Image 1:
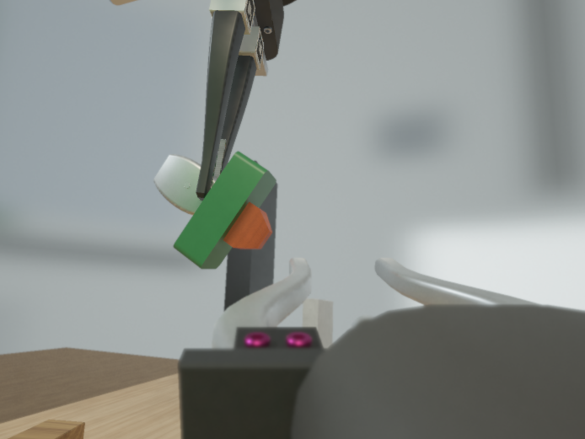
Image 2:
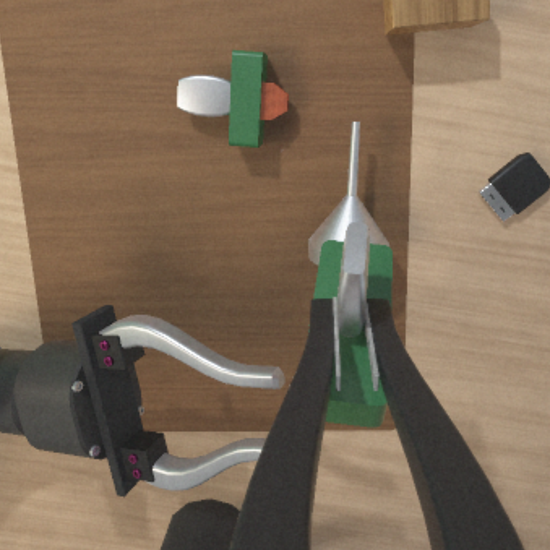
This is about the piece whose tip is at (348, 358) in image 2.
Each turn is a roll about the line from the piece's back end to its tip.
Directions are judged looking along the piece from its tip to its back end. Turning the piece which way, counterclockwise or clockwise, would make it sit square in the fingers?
clockwise
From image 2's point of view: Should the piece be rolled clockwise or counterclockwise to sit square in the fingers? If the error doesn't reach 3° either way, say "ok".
counterclockwise
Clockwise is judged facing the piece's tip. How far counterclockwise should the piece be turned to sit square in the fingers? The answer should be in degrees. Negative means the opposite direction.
-7
